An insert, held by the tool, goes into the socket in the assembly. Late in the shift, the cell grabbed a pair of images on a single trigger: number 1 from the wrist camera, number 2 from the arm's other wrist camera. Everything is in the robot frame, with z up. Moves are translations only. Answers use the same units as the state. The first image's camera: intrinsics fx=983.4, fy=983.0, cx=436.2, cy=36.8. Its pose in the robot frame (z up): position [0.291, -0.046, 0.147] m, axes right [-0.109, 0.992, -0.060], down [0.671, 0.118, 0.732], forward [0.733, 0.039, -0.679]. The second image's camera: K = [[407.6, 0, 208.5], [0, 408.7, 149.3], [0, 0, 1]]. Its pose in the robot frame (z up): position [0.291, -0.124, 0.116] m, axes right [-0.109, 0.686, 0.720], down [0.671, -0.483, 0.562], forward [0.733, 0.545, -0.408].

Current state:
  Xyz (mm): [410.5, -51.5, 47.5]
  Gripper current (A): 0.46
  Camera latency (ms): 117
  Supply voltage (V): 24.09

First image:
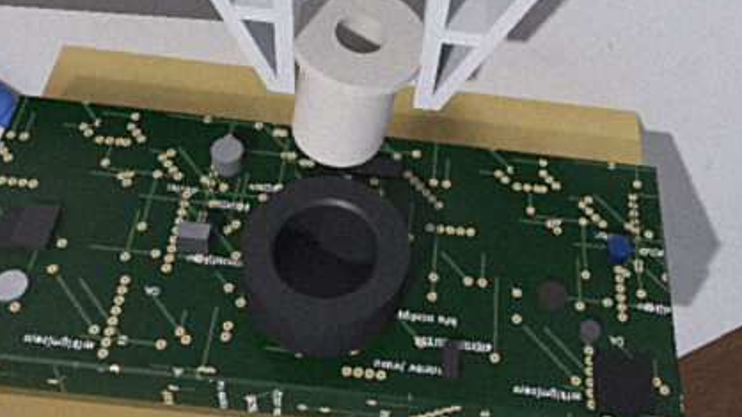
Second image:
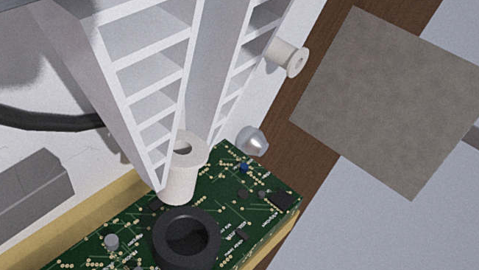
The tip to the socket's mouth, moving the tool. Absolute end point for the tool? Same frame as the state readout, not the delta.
[432.2, -51.6, 56.8]
